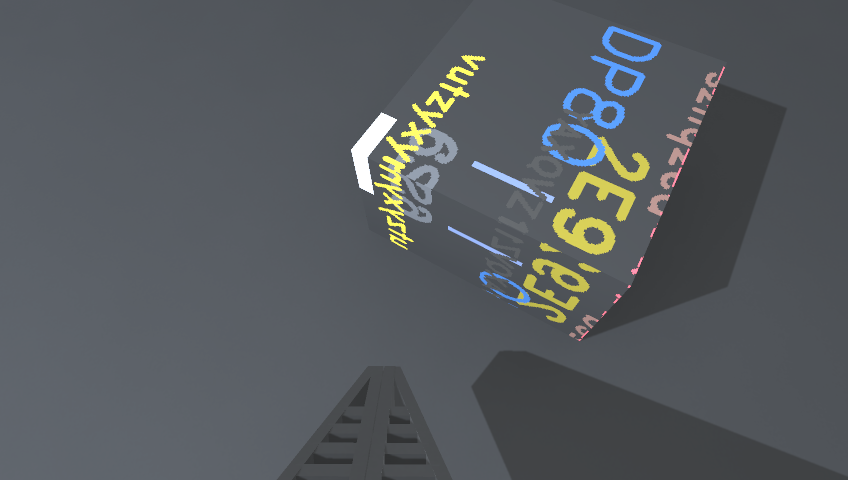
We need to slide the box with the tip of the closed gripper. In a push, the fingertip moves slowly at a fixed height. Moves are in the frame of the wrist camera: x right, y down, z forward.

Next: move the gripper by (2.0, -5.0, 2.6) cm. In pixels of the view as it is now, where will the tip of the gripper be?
(467, 175)

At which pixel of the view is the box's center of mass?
(533, 152)

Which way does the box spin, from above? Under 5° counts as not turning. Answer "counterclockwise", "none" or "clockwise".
clockwise
